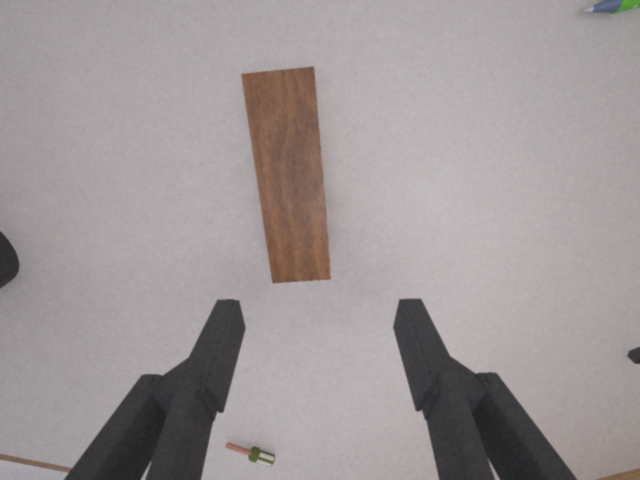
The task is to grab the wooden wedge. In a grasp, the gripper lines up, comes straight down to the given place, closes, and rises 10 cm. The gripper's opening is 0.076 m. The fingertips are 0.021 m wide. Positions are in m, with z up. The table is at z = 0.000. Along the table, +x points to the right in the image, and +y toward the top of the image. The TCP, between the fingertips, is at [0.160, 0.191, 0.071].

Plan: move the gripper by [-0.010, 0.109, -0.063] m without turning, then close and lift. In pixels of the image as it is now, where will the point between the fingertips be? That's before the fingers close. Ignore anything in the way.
[296, 48]

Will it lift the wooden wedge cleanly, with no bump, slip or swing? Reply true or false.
false
